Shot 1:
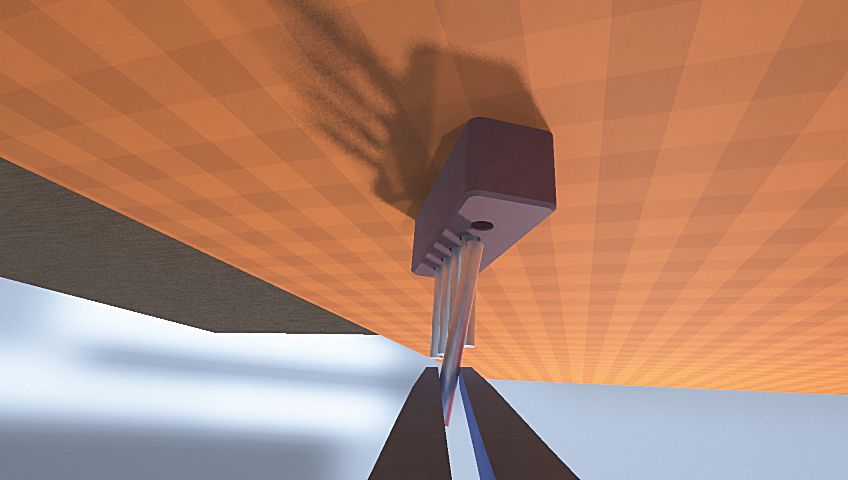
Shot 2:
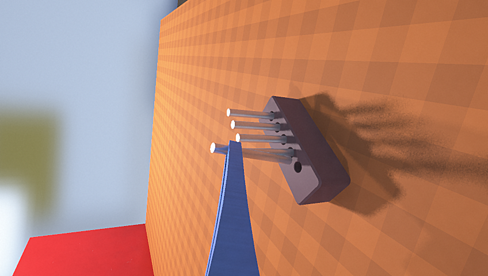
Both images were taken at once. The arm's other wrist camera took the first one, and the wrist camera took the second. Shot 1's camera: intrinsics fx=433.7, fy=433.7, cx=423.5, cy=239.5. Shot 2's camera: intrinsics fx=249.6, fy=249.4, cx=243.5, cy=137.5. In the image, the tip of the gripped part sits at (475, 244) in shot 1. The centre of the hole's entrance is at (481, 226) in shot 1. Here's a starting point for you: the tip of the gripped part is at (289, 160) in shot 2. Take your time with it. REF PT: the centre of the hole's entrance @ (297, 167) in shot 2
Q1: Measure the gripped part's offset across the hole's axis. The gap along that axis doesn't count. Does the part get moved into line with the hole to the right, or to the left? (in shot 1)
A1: right

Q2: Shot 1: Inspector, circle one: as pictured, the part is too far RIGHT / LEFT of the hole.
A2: Left

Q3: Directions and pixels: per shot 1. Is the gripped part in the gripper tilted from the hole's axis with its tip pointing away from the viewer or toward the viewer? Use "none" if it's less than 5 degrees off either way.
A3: none

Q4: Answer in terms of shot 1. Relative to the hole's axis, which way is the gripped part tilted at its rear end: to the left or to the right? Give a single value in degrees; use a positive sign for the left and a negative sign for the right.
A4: 9

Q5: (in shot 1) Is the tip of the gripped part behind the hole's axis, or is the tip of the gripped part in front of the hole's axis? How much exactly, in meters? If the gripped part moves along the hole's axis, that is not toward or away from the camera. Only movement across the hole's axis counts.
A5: behind, 0.0049 m
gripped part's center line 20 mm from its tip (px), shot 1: (463, 304)
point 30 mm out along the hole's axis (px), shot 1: (479, 322)
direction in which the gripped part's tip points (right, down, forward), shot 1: [0.22, -0.91, 0.35]
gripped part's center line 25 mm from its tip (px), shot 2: (257, 155)
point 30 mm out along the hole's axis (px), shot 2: (256, 168)
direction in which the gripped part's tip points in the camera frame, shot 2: [0.84, 0.17, 0.52]
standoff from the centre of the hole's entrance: 0.0041 m
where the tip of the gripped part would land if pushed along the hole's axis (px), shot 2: (294, 160)
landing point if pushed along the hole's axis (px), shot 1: (475, 232)

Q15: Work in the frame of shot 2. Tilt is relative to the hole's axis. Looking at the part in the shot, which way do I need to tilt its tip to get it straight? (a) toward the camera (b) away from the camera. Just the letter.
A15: a
